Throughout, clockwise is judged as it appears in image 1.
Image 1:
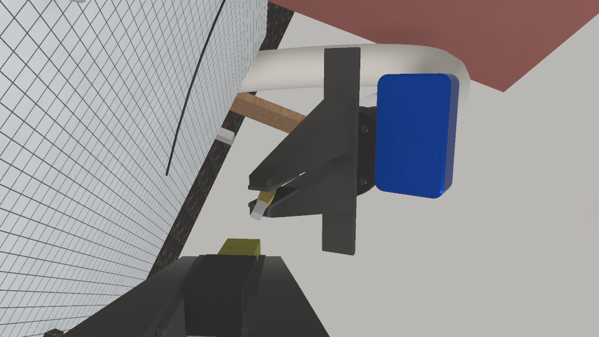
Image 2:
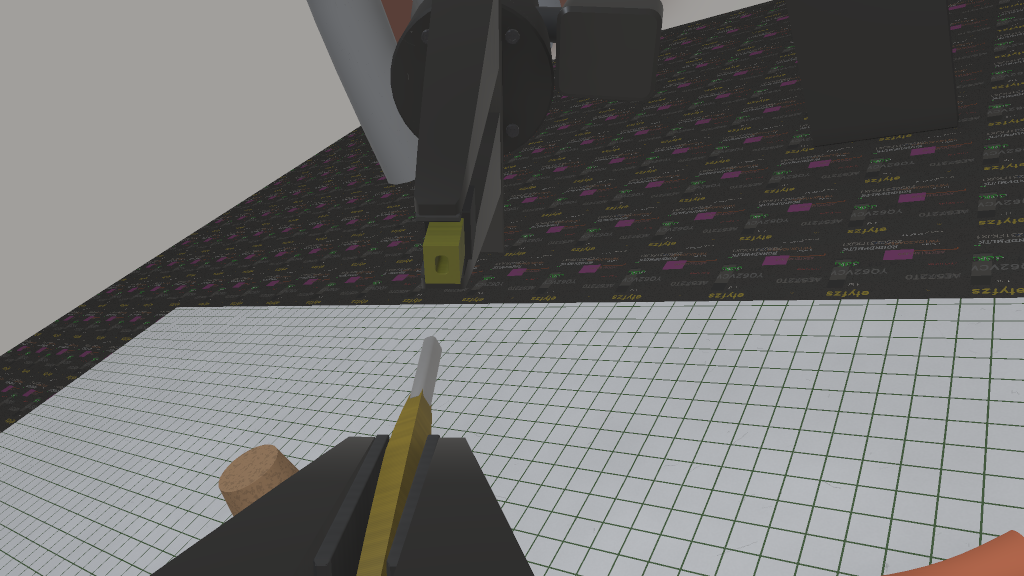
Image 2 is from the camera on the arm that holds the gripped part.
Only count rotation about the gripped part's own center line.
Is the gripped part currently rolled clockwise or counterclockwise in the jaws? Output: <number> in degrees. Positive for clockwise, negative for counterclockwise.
23
